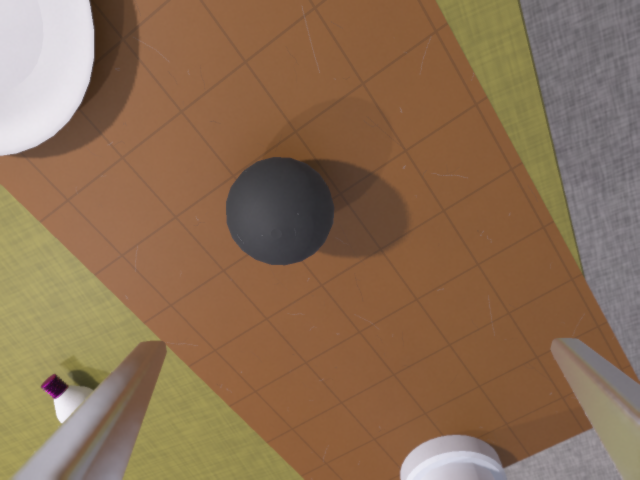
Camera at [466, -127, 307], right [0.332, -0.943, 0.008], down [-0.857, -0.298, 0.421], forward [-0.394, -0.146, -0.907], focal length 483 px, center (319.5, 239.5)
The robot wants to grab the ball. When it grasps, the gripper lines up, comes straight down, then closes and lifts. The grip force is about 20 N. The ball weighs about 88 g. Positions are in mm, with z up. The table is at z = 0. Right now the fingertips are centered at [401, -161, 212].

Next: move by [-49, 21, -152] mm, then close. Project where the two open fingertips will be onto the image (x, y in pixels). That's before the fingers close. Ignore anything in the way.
[188, 236] and [354, 235]

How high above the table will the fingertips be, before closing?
60 mm

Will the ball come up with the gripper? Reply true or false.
false

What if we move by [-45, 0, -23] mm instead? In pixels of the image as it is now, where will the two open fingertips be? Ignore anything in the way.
[157, 411] and [446, 409]

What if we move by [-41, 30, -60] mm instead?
[109, 310] and [355, 308]

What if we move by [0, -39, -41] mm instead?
[318, 302] and [600, 300]

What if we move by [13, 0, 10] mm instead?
[165, 329] and [604, 326]
